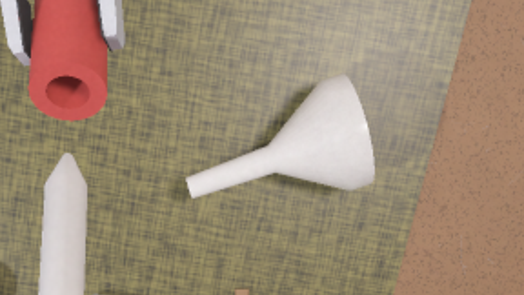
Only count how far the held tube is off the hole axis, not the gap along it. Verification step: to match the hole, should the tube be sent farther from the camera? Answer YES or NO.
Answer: YES

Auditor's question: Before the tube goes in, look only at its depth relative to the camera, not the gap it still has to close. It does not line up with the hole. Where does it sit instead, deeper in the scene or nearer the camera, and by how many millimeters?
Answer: Nearer the camera, 4.0 mm
